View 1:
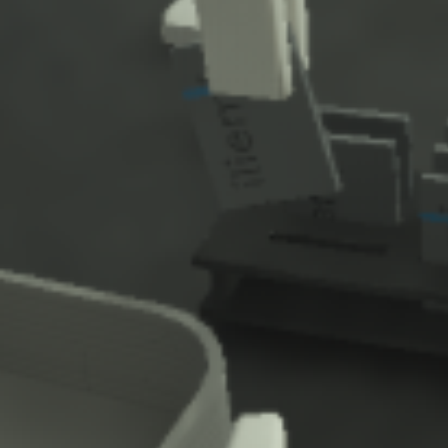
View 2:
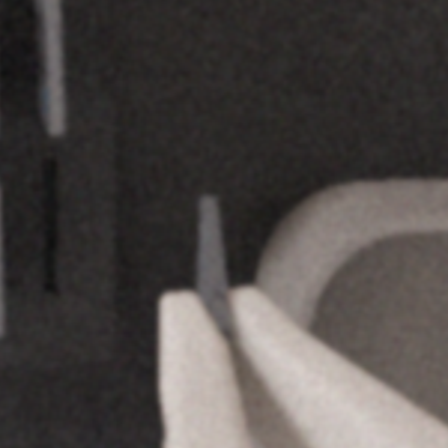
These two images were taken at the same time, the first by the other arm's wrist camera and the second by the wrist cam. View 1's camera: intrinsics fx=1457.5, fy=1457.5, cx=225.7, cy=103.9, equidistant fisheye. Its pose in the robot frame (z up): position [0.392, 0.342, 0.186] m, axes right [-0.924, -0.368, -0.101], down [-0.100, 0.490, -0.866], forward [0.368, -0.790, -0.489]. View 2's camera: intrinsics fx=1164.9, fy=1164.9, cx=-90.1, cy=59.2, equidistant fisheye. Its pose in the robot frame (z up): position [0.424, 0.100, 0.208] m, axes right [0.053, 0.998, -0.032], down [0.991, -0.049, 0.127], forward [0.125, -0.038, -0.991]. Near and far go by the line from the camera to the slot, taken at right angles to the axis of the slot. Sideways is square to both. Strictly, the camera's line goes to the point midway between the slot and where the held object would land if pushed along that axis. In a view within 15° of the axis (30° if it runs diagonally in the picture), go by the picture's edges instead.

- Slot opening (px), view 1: [327, 243]
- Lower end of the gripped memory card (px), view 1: [281, 199]
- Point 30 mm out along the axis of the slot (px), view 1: [317, 116]
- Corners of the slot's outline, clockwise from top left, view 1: [273, 231], [387, 247], [383, 254], [269, 239]
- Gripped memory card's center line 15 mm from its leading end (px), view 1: [256, 124]
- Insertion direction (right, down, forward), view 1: [0.10, 0.87, 0.49]
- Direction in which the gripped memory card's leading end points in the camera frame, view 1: [0.30, 0.92, 0.24]
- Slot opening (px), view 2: [50, 228]
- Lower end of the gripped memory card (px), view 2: [205, 264]
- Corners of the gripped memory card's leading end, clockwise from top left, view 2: [201, 196], [216, 196], [208, 326], [195, 326]
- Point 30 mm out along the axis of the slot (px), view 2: [68, 283]
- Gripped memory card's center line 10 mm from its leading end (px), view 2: [208, 302]
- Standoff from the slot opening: 0.025 m
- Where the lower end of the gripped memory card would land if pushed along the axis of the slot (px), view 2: [175, 221]
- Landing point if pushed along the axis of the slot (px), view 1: [291, 307]
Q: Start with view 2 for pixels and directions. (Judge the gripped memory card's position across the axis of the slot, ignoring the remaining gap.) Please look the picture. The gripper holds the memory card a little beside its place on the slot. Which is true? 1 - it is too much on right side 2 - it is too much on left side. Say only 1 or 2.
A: 1
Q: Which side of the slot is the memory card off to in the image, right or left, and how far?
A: Right, 20 mm
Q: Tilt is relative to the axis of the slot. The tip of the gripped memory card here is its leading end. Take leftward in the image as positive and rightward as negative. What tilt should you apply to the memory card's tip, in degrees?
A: 15°
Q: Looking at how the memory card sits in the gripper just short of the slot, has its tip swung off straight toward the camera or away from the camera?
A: Its tip has swung 11° toward the camera.
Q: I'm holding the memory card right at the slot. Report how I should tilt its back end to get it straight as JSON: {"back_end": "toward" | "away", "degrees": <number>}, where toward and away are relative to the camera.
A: {"back_end": "toward", "degrees": 11}
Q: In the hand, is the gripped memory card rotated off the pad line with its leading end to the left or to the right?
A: Right
